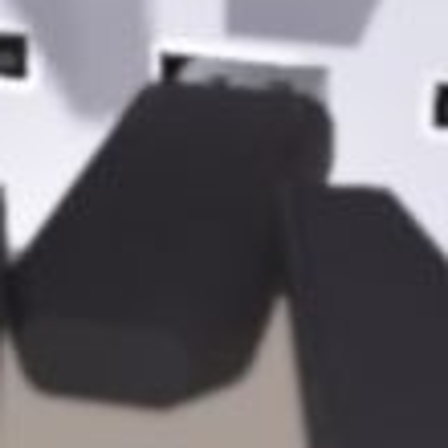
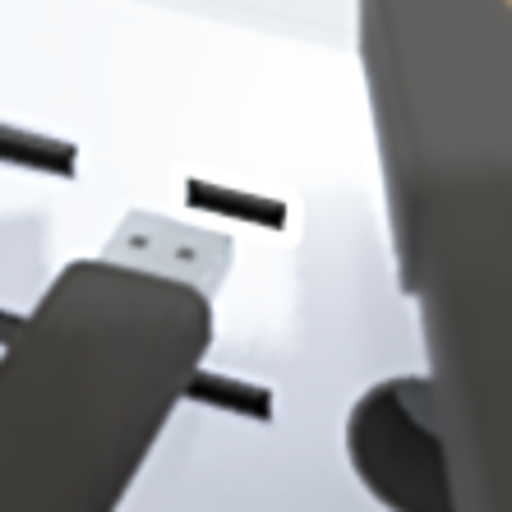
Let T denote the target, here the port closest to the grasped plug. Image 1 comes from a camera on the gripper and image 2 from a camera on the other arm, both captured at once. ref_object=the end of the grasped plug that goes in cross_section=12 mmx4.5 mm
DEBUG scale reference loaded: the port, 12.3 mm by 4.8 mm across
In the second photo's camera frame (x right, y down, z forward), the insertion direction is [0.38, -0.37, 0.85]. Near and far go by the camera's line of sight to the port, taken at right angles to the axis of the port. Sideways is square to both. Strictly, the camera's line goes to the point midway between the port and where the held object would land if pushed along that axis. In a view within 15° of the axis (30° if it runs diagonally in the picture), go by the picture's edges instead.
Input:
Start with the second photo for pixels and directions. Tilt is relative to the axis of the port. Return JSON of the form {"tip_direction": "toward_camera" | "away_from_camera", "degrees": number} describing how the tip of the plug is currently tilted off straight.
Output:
{"tip_direction": "toward_camera", "degrees": 5}
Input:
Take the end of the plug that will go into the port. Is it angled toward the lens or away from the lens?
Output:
Toward the lens
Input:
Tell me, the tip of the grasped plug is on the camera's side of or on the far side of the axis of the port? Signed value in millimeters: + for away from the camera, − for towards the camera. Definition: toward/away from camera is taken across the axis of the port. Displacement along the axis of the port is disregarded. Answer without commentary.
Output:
4
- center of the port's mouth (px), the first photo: (224, 80)
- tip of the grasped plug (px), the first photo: (261, 84)
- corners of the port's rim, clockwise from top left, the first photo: (158, 48), (293, 63), (291, 112), (157, 96)
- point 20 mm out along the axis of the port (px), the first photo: (171, 184)
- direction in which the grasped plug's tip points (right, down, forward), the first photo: [0.26, -0.35, 0.90]
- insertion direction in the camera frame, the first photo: [0.26, -0.44, 0.86]
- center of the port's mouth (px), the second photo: (235, 204)
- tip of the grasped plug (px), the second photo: (182, 233)
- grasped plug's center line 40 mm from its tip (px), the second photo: (20, 486)
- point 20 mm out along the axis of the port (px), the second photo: (166, 303)
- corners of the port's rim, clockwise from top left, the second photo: (183, 171), (291, 199), (288, 237), (180, 208)
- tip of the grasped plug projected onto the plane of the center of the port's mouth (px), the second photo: (197, 212)
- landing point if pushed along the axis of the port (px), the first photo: (271, 62)
